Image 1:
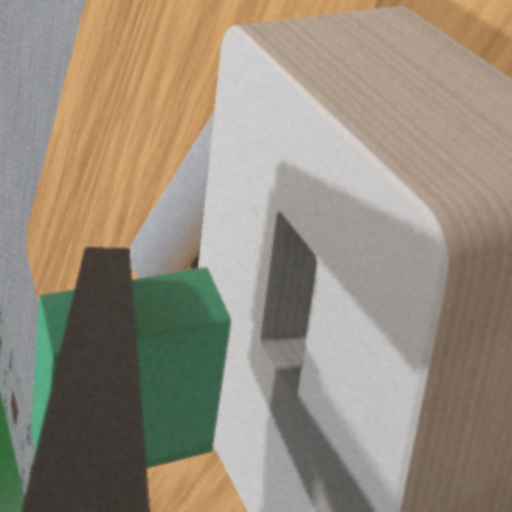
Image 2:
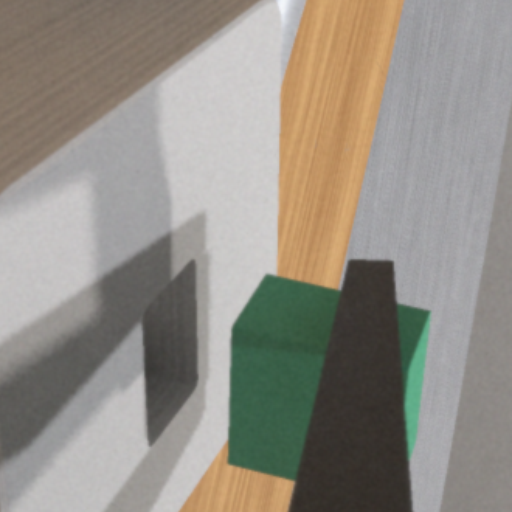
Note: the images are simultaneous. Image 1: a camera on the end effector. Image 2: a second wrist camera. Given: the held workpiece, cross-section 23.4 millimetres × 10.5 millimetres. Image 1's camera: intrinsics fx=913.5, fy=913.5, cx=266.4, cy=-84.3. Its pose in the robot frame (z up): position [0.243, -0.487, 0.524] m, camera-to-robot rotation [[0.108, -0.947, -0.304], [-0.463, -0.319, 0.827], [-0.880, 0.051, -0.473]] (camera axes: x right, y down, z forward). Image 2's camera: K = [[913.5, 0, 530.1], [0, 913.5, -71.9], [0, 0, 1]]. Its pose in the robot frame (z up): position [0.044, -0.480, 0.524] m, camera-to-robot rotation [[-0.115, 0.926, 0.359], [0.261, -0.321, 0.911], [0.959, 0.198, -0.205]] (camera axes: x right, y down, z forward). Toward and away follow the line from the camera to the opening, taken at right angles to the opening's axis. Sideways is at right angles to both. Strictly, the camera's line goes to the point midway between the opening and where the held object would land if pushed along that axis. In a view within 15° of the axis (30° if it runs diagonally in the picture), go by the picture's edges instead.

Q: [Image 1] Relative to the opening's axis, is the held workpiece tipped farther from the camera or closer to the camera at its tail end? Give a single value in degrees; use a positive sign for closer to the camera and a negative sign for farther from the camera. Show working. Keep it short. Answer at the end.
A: If it were straight, the held workpiece would be seen about 69° from end-on
It's seen about 73° from end-on
Its tail end leans 73 - 69 = 4° farther from the camera, so its leading end points closer to the camera
Answer: -4
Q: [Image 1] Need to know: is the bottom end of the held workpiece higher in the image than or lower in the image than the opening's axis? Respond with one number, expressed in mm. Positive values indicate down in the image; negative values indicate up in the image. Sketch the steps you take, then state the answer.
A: Leading end at [209, 359], opening at [287, 303]
Gap along the axis ≈ 12.9 mm
Pushed straight in, it lands at [289, 334]
Its miss has a component of 30.4 px down in the image
Scale that way ≈ 7.5 px/mm
Offset = 30.4 / 7.5 = 4.1 mm
Answer: 4.1
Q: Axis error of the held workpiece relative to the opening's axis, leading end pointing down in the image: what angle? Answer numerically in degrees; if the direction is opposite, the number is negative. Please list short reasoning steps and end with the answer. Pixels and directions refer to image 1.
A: Leading end at [209, 359]
20 mm back along its center line: [63, 389]
If it were straight, that would be at [67, 402]
The difference has a component of 13.5 px up in the image
At about 8.55 px/mm, that's 13.5 / 8.55 = 1.6 mm
Its tail end leans asin(1.6 / 20) = 5° that way, so its leading end points down in the image
Answer: 5
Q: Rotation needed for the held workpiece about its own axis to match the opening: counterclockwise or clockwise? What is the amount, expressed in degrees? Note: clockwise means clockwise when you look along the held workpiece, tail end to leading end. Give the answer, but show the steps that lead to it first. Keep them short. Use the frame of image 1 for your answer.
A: Across its leading end, its midline runs from [197, 330] to [221, 389]
Matched to the opening, that would run from [197, 331] to [221, 388]
So it's rolled about 2° clockwise
Answer: counterclockwise, 2 deg
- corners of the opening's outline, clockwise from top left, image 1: [277, 207], [318, 258], [296, 400], [259, 343]
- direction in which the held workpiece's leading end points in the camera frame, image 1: [0.92, -0.01, 0.39]
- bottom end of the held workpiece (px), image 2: [247, 368]
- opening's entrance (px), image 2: [172, 352]
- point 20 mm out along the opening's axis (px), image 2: [301, 395]
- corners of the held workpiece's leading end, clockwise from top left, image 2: [267, 271], [261, 403], [227, 467], [230, 327]
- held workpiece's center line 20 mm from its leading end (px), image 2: [391, 402]
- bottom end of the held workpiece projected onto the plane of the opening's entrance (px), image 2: [163, 340]
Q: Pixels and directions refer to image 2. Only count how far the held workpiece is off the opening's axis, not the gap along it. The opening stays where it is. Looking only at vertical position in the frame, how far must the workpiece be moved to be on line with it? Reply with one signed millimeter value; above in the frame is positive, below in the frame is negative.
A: -1.0 mm
